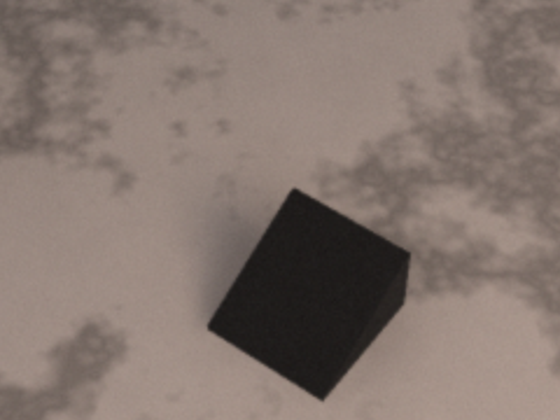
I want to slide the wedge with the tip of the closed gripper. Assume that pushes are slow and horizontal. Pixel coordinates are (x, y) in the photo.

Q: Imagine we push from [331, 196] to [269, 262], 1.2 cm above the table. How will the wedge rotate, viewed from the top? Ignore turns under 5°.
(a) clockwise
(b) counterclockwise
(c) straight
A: b
